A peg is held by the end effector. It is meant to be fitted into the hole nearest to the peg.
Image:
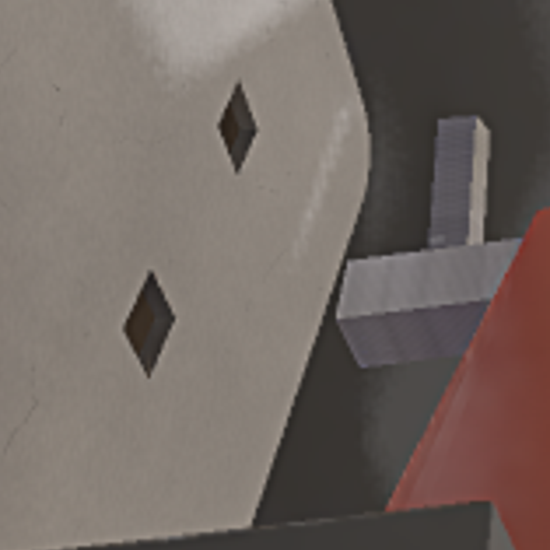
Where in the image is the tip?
[354, 314]
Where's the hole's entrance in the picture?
[151, 323]
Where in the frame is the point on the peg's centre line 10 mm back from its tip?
[458, 300]
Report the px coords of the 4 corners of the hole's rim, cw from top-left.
[152, 267], [177, 318], [150, 380], [123, 328]
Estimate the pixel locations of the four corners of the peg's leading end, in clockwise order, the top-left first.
[347, 261], [371, 310], [360, 367], [335, 319]
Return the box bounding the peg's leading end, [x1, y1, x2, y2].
[335, 261, 371, 367]
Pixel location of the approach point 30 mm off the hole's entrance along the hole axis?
[463, 327]
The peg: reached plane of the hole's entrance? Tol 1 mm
no
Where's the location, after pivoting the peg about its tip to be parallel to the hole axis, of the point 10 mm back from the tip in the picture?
[459, 315]
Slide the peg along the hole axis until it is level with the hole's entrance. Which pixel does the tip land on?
[154, 311]
